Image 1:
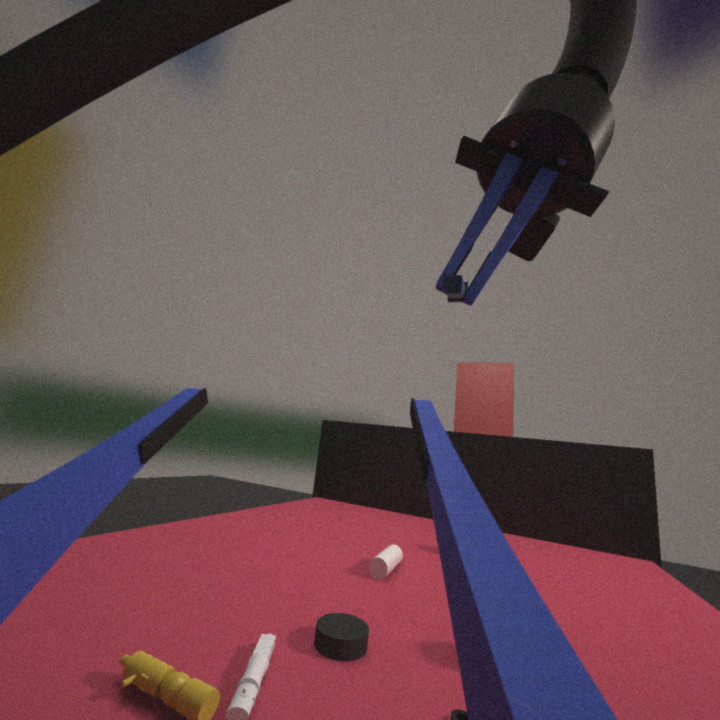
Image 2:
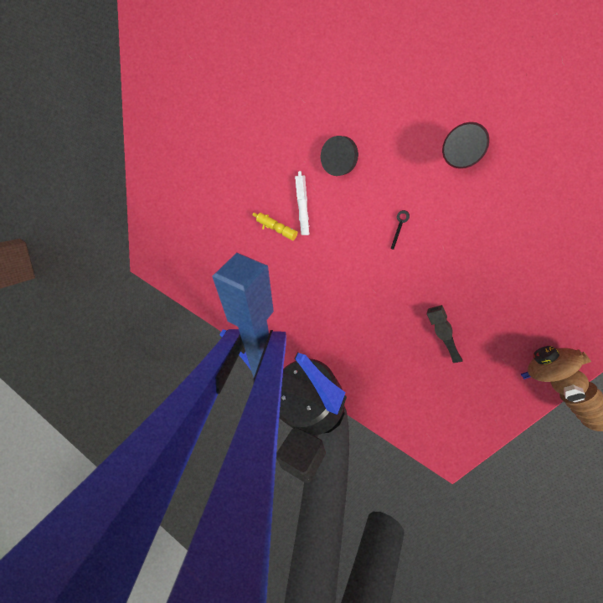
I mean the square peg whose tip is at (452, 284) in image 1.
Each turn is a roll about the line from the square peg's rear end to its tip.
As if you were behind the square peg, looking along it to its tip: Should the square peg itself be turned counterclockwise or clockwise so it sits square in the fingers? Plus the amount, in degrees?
27 degrees counterclockwise

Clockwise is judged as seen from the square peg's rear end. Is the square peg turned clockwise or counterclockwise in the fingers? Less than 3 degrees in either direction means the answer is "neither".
Clockwise

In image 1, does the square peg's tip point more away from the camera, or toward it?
Toward
